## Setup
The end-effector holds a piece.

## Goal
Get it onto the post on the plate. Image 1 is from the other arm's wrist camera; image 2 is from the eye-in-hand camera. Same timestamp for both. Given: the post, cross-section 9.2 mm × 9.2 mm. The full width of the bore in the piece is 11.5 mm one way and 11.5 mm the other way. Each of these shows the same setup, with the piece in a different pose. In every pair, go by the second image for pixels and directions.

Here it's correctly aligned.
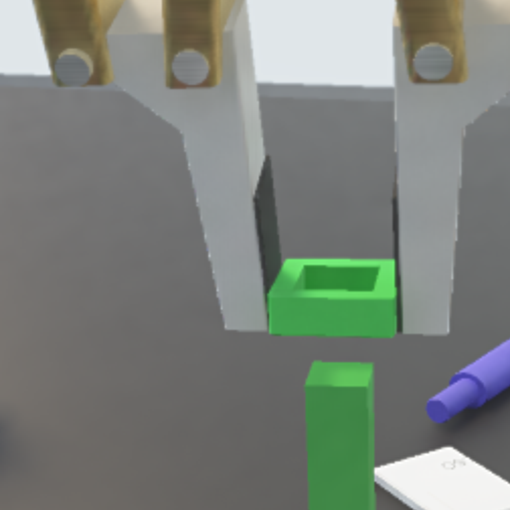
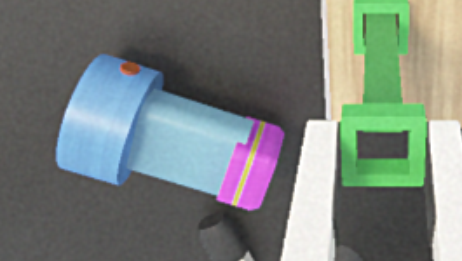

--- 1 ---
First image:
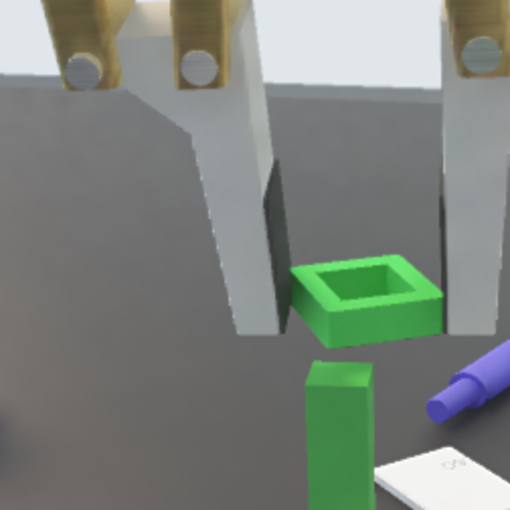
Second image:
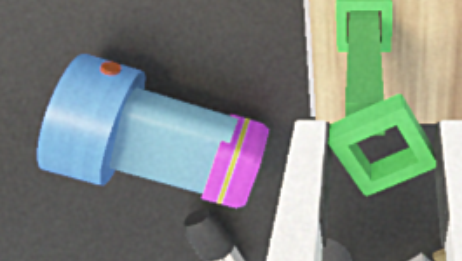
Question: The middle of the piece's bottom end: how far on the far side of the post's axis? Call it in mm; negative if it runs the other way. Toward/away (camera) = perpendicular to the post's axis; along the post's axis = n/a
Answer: -1

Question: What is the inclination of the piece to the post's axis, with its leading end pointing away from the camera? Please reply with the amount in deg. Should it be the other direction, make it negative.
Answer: -3.2

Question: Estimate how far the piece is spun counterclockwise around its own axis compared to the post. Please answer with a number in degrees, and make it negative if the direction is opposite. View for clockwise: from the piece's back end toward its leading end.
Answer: 26.5

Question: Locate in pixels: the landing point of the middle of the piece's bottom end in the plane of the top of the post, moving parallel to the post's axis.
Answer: [380, 115]

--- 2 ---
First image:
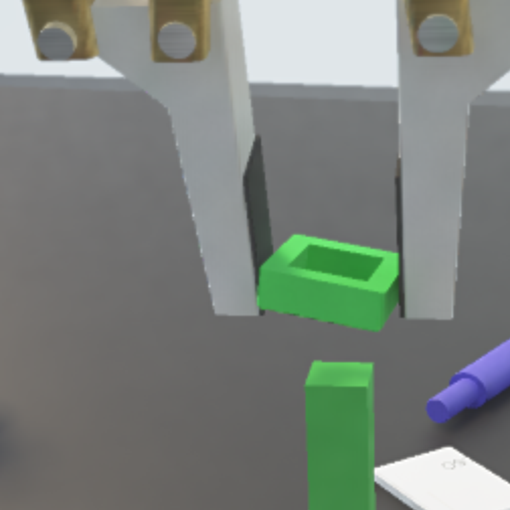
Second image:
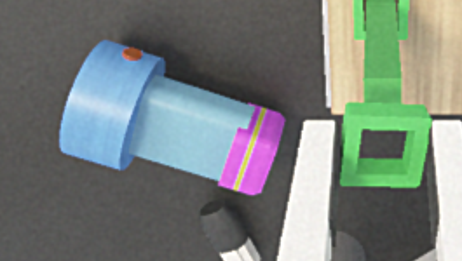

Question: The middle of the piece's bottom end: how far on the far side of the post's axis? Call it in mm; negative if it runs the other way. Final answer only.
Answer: 3

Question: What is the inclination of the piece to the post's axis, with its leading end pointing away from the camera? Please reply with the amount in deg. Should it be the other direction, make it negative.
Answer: -0.3

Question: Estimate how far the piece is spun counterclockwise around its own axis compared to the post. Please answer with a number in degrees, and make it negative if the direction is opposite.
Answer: -7.3

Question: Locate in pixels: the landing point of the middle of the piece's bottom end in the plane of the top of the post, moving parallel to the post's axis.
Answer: [380, 107]

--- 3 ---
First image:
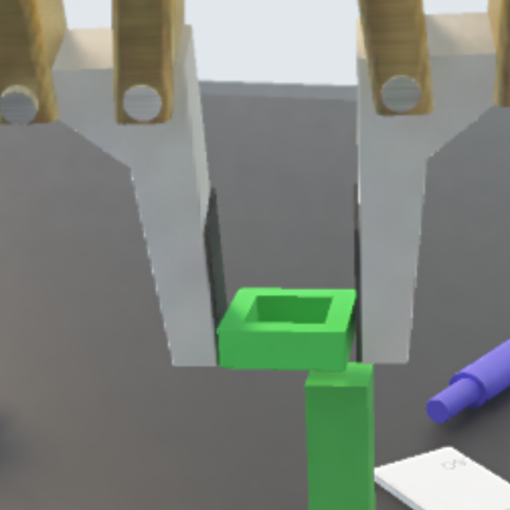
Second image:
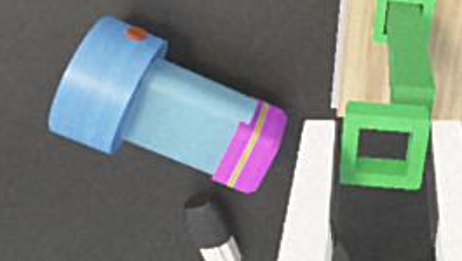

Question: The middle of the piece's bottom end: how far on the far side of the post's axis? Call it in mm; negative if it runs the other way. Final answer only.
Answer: 4

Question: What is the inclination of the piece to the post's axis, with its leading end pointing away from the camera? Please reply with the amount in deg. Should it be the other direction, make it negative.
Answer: 0.0

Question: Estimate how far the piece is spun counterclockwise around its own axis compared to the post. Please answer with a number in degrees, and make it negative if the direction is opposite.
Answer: 0.7

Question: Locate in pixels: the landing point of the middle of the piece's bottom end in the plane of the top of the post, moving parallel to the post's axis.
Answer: [382, 122]

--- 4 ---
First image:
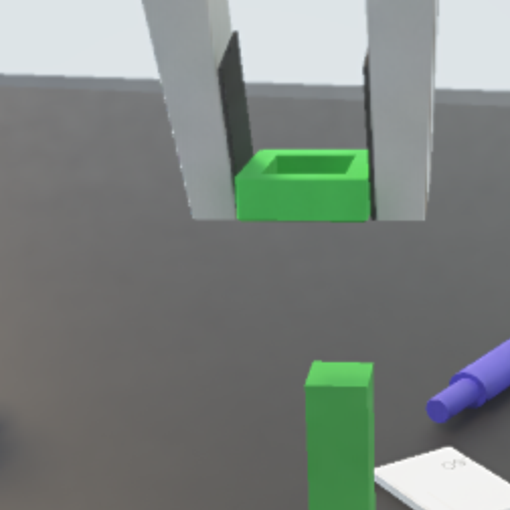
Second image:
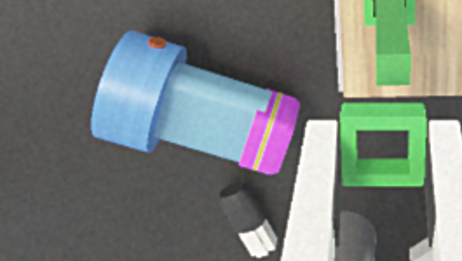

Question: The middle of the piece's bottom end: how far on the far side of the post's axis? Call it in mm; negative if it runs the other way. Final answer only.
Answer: 3

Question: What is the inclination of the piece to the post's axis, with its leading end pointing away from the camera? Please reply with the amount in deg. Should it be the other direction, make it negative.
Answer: 0.0

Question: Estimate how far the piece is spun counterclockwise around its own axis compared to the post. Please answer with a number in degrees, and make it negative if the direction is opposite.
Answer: -1.0

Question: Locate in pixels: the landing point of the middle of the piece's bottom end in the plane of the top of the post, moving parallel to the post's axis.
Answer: [381, 81]

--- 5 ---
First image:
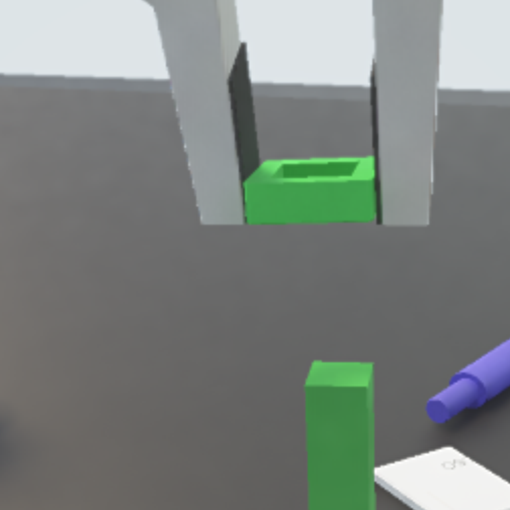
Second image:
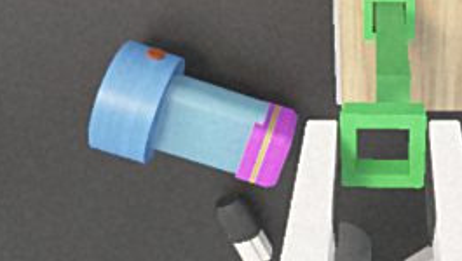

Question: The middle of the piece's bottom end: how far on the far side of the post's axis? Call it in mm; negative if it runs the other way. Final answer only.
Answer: -2

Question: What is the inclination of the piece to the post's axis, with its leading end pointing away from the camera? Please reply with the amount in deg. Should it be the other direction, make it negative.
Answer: 2.9

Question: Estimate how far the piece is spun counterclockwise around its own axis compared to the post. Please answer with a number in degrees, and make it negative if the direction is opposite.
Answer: 0.0

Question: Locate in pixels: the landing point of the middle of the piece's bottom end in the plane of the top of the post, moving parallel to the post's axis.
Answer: [382, 84]
